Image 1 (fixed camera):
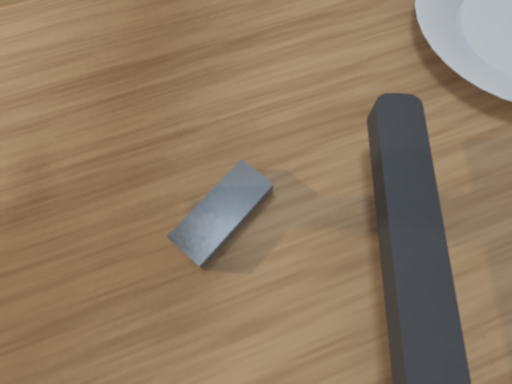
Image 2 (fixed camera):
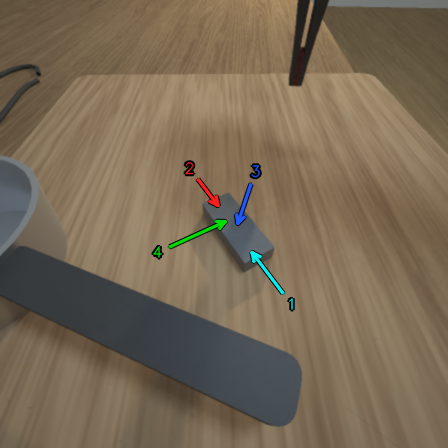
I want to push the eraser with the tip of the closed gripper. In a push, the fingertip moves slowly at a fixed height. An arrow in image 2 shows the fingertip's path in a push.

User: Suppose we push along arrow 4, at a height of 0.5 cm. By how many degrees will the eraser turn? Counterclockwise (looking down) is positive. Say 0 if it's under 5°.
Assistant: -26
